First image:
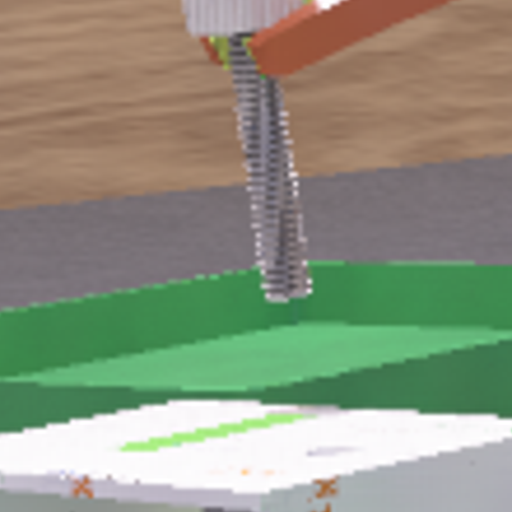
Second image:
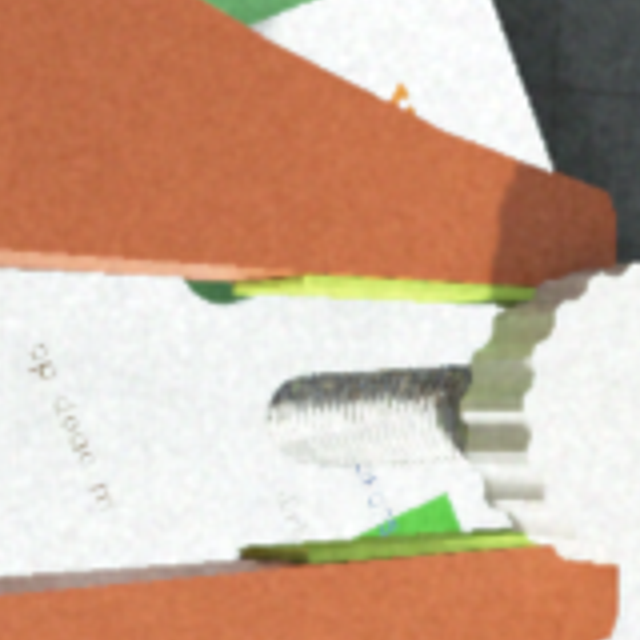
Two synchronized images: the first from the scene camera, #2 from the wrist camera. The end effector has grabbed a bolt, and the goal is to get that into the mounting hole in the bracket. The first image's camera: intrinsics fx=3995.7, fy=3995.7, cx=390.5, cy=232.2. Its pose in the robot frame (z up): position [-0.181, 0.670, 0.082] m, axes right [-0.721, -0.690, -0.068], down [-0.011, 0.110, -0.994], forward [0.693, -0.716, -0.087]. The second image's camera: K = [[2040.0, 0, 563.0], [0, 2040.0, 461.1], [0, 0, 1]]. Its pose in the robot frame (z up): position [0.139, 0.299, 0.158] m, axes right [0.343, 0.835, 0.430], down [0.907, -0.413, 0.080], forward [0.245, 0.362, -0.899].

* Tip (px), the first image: (289, 294)
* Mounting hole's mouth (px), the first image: (333, 450)
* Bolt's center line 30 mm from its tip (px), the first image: (251, 51)
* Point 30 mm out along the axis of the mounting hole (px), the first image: (315, 199)
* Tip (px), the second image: (306, 419)
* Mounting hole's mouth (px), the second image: (226, 253)
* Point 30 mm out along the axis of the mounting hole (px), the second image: (371, 248)
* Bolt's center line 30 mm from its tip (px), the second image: (550, 416)
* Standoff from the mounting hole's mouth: 1.80 cm
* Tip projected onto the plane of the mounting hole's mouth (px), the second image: (227, 403)
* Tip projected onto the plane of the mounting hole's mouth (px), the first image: (299, 441)
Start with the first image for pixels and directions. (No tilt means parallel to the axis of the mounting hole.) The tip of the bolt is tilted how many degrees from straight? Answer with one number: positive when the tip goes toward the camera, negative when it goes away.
-6°
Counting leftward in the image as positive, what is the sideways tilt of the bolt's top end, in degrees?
5°
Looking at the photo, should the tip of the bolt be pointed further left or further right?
It should be pointed further left.
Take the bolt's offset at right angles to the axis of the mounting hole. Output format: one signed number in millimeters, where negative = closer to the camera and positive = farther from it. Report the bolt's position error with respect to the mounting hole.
10.0
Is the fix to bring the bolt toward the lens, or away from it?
Toward the lens, 10.0 mm.
